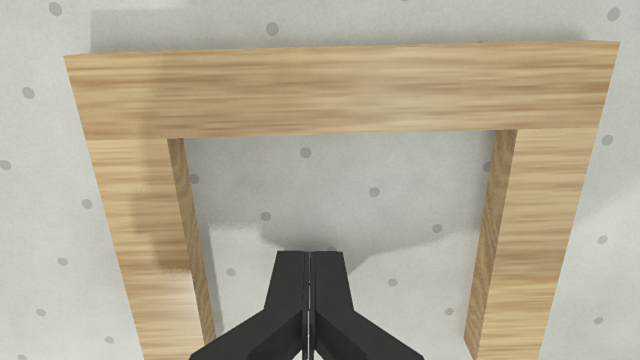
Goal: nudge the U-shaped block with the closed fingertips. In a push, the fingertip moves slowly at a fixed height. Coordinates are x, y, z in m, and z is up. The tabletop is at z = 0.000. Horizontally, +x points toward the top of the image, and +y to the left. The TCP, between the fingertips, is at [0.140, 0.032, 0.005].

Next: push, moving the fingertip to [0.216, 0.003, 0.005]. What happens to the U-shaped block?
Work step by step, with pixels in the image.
The push goes from [309, 271] to [414, 34].
In the image, it goes mostly up.
The center of mass is at [341, 189].
The push's line passes through the center of mass.
Pushing up, through the center of mass, slides it with almost no turn.
Answer: It slides along with almost no turn.
